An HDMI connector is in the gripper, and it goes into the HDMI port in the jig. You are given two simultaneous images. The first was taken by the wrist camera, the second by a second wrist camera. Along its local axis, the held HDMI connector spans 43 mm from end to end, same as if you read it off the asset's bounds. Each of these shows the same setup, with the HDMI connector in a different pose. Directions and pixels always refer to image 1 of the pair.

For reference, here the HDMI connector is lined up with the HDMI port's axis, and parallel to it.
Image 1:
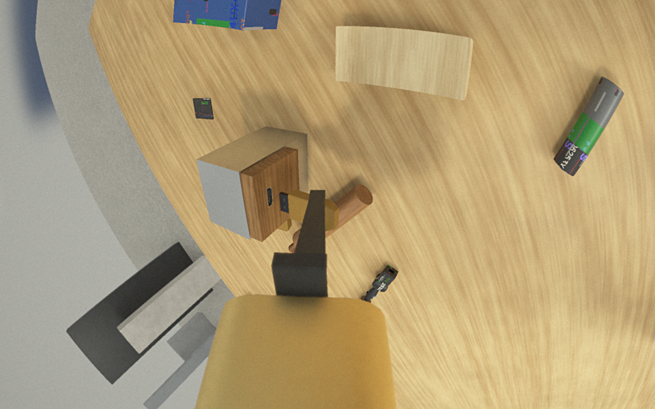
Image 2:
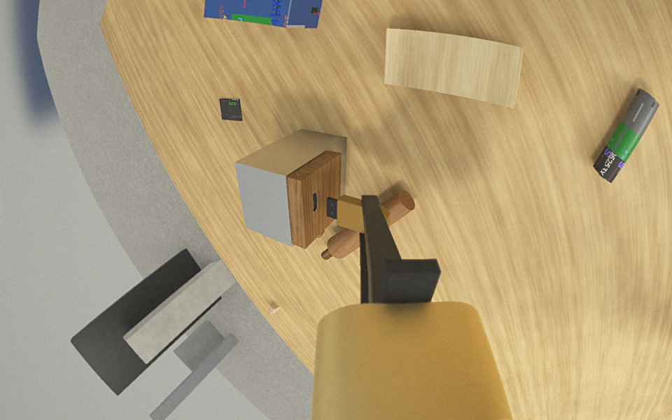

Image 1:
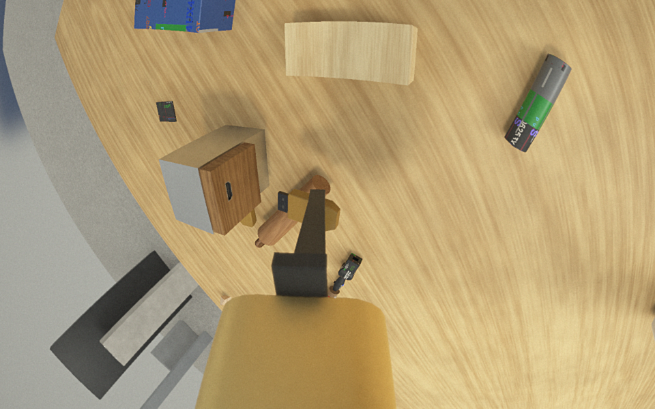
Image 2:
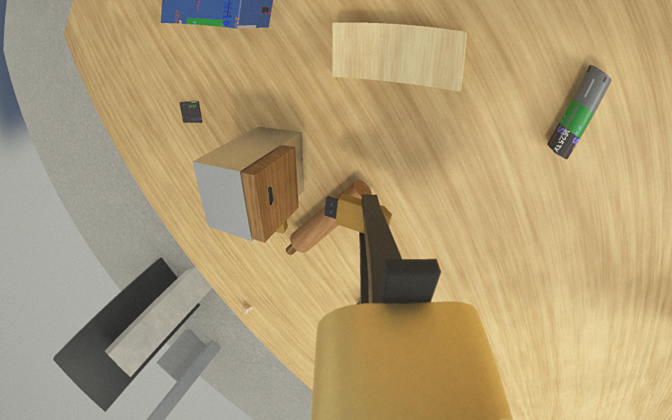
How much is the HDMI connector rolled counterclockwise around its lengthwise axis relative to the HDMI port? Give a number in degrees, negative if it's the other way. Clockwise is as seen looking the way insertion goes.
0.0

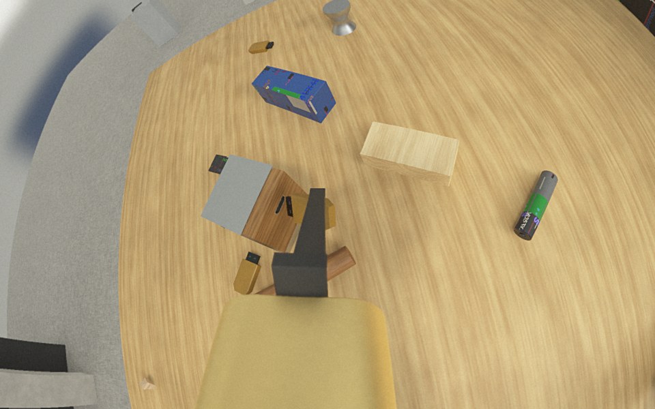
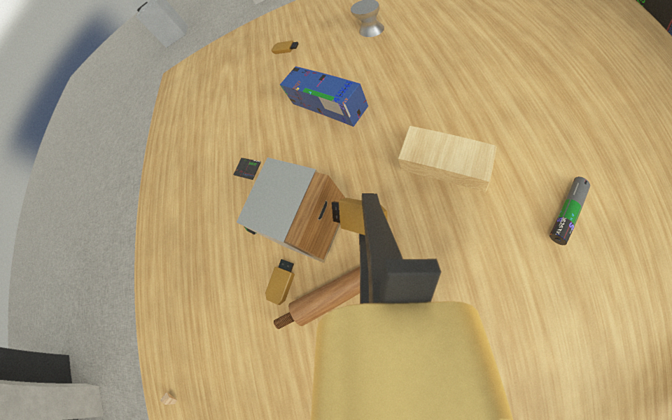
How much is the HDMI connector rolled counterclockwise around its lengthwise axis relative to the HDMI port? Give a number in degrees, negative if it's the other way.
39.7
